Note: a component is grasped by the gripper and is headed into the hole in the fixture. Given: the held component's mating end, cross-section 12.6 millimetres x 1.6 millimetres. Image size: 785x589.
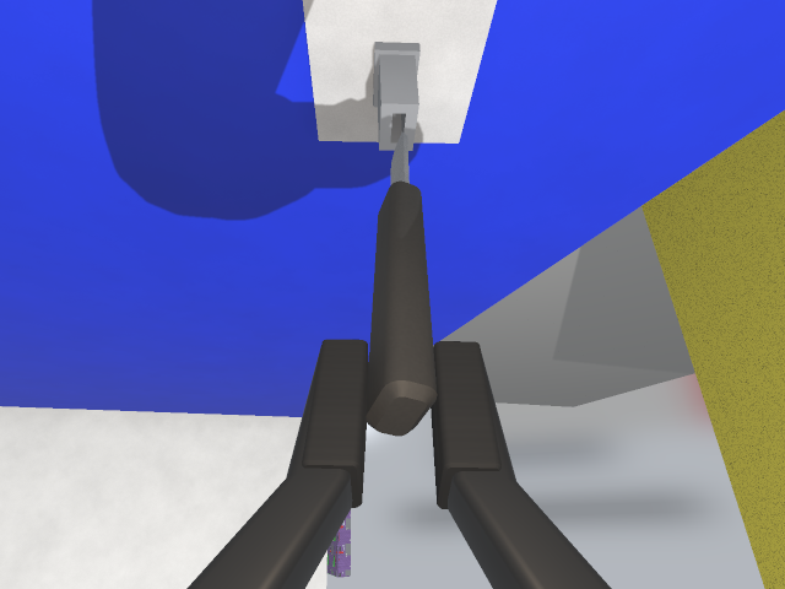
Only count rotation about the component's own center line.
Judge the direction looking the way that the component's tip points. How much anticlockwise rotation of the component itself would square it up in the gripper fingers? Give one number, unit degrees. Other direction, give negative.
20

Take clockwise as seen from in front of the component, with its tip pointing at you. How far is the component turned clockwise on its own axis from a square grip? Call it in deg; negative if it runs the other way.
-20

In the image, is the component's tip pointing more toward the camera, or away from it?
away

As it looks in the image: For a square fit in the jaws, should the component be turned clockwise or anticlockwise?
anticlockwise

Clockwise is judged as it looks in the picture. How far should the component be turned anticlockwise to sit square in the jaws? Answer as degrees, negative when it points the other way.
20
